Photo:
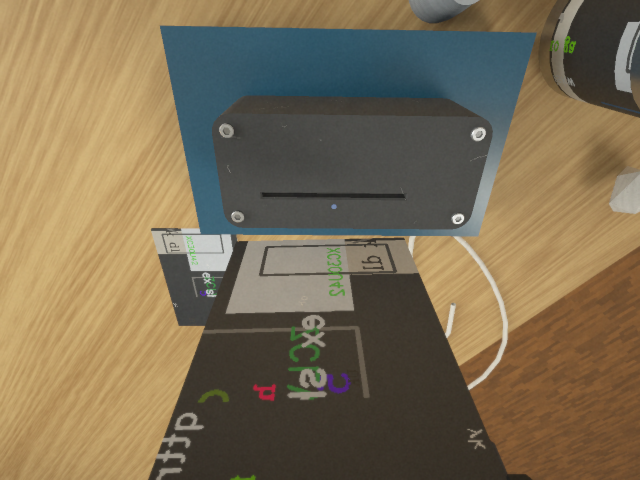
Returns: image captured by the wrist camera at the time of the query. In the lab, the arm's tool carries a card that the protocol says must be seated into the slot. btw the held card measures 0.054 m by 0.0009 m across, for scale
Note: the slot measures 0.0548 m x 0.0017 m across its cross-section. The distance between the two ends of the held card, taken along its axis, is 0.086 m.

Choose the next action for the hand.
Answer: Move the card 5.6 mm right and 3.7 mm closer to the camera. Then slide it straight in.
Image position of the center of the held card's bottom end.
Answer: (320, 240)
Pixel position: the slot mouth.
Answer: (334, 196)
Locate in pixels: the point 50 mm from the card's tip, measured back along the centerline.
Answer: (323, 370)
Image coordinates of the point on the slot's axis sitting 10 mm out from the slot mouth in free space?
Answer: (335, 207)
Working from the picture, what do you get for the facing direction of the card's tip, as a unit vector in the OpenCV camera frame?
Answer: [-0.02, -0.52, 0.85]
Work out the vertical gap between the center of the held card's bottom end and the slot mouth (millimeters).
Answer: 25.5 mm
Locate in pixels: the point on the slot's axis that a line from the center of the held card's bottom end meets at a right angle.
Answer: (337, 229)
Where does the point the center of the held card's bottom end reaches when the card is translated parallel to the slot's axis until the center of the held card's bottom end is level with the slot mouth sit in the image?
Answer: (320, 205)
